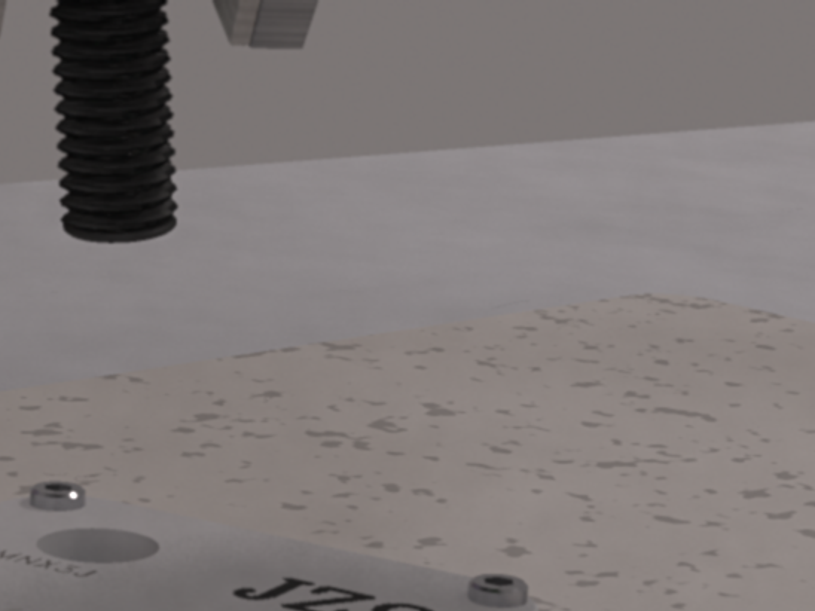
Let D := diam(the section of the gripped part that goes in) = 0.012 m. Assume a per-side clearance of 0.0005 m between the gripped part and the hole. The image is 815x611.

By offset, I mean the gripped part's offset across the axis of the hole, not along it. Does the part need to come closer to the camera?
No.

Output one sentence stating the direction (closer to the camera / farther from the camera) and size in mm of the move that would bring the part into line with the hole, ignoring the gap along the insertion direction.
Move it 4.4 mm farther from the camera.

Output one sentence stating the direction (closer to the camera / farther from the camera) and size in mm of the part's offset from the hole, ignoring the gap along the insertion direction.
The part is 4.4 mm closer to the camera.

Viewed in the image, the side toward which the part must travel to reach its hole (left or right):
Left

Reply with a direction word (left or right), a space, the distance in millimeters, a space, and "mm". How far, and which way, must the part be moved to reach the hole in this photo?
left 1.1 mm

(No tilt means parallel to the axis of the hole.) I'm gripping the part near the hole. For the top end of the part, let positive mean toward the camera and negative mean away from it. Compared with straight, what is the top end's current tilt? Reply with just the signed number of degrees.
6

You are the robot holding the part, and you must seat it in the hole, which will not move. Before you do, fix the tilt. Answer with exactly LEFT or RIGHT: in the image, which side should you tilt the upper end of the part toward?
RIGHT

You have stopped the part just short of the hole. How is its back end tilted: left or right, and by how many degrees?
Left, 5°

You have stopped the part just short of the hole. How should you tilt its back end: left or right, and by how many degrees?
Right, 5°
